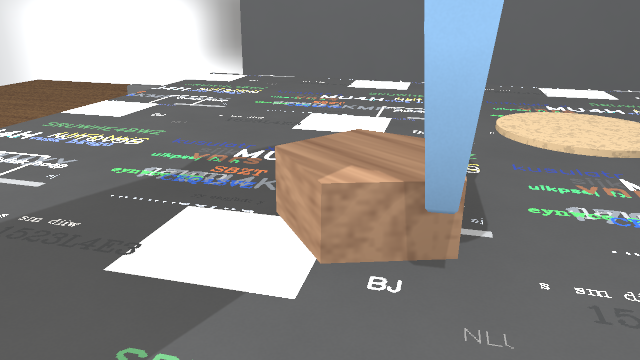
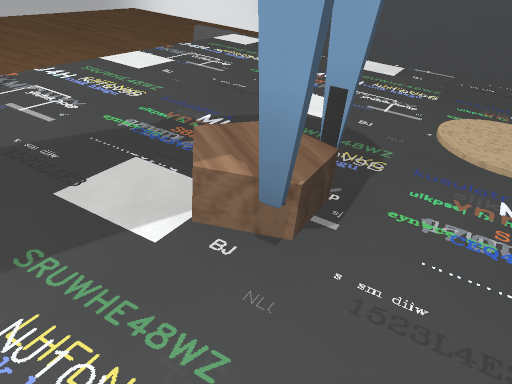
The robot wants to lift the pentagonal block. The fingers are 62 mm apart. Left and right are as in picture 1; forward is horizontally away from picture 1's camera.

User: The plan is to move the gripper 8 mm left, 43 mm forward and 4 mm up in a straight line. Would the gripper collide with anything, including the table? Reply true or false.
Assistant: true
